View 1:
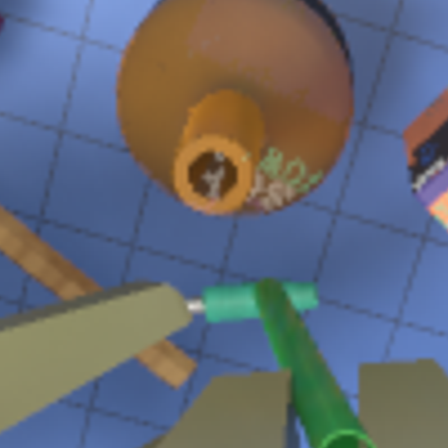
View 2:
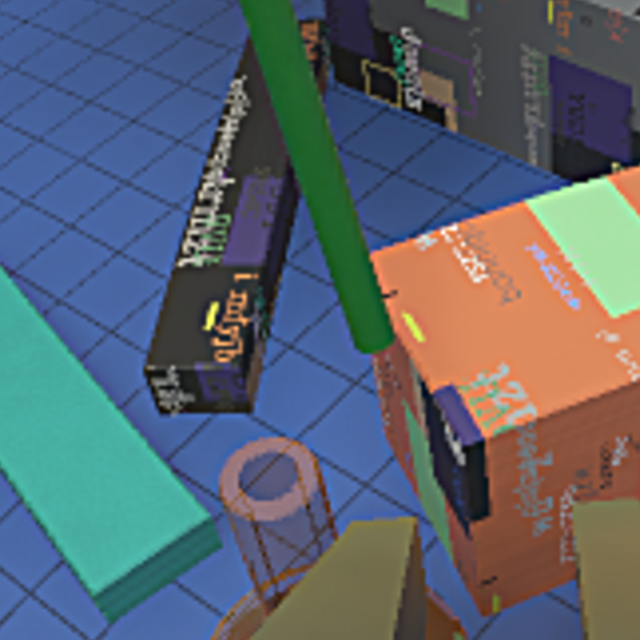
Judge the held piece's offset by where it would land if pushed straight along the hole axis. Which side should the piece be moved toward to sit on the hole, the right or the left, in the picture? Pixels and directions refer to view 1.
left
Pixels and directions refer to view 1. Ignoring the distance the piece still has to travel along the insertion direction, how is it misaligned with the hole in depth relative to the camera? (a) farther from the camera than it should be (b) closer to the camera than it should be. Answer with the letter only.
a
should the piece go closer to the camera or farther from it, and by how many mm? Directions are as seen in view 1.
closer to the camera, 9.9 mm
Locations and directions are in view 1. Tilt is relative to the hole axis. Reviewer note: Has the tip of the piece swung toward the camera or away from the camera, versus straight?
The tip has swung 13.0° away from the camera.
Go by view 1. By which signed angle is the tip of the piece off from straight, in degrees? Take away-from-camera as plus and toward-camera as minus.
+13.0°
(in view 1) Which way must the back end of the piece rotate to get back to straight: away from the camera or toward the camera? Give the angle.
Away from the camera, 13.0°
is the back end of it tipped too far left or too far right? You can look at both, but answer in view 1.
right
